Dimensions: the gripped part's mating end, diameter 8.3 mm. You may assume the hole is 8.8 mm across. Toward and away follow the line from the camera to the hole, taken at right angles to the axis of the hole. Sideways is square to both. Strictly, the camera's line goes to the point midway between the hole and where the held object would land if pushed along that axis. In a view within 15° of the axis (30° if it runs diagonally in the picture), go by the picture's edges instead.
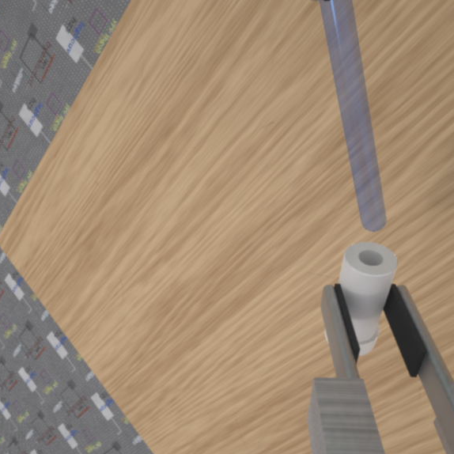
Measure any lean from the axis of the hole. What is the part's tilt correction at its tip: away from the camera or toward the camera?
The tip needs 6° away from the camera.

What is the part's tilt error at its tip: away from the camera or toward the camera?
The tip is off by 6° toward the camera.

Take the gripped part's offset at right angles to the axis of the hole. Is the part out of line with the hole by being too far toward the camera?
No

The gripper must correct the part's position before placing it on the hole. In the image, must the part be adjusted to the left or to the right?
To the right

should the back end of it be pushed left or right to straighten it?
right

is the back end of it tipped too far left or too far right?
left
